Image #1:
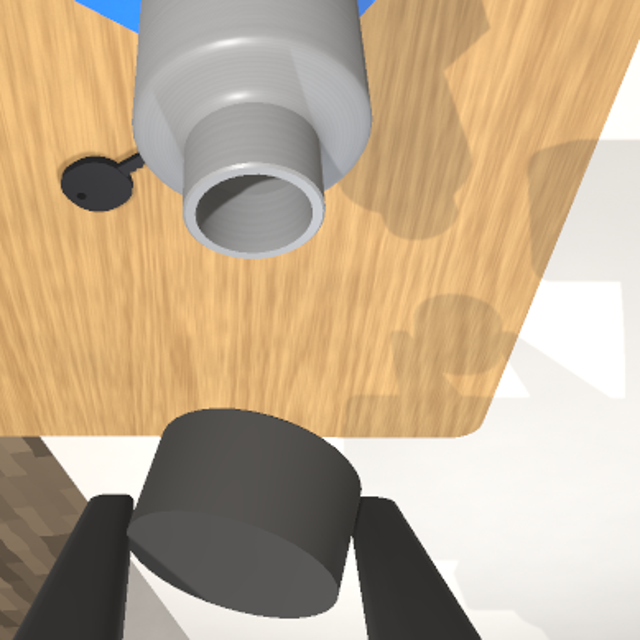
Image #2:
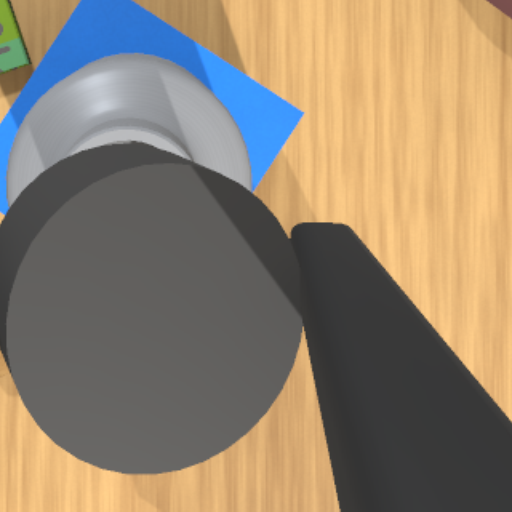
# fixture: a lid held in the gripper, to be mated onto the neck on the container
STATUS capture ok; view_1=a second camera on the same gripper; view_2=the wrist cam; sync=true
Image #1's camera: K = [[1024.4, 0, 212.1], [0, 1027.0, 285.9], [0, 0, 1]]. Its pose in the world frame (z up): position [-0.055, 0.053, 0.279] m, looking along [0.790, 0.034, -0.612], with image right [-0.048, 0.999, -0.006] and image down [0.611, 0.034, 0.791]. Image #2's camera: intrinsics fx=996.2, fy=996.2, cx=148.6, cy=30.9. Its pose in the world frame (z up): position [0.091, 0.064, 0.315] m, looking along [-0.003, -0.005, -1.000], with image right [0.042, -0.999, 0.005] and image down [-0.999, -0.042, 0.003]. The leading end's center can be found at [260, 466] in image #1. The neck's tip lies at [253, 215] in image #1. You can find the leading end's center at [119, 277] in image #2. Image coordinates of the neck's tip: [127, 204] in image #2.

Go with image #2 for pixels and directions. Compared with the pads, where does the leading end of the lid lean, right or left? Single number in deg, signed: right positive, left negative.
-16.0

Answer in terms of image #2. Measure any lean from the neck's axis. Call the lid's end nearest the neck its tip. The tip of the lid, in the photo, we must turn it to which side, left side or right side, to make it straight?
right
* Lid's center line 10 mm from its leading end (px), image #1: [240, 534]
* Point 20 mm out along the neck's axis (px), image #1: [256, 318]
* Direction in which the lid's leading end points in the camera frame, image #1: [0.28, -0.75, 0.60]
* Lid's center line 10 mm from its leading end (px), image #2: [147, 304]
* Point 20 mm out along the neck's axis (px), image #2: [124, 232]
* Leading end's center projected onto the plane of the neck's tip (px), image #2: [127, 201]
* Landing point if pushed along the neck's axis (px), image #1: [253, 216]

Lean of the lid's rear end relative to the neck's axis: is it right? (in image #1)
No

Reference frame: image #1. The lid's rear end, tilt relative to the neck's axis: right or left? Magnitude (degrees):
Left, 15.9°
